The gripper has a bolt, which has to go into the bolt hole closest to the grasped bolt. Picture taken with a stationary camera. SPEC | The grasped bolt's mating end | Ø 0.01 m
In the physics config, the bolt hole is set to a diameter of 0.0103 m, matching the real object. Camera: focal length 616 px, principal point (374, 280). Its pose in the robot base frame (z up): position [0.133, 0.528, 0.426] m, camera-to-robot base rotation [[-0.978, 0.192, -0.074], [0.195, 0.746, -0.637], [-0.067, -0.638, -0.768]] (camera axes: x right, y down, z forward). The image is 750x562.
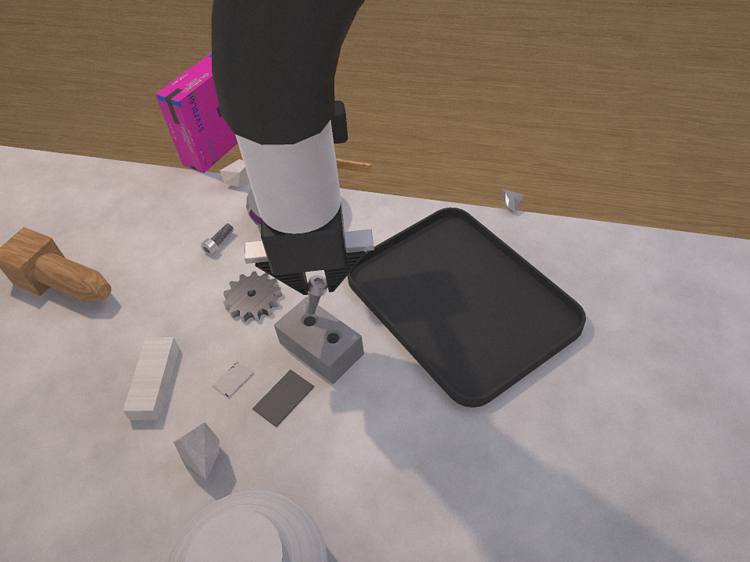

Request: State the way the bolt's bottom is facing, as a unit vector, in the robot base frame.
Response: [0.36, 0.02, -0.93]
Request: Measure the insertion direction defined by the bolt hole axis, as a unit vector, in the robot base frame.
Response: [0.00, 0.00, -1.00]
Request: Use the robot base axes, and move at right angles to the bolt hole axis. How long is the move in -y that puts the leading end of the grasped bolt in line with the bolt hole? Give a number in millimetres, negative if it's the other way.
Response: -2.3
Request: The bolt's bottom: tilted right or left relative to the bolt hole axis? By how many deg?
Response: 21 degrees left
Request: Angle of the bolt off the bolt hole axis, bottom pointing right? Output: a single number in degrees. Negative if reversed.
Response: -21
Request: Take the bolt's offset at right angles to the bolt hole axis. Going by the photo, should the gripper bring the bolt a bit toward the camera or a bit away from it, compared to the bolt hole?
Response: A bit toward the camera, 2.2 mm.
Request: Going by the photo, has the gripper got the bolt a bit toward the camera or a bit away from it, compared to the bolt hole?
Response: A bit away from the camera, 2.2 mm.
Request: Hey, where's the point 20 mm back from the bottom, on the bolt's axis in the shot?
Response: (314, 294)
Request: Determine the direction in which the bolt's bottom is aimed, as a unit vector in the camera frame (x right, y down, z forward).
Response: [-0.29, 0.68, 0.68]
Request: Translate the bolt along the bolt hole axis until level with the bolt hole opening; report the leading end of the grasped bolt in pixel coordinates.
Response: (310, 317)
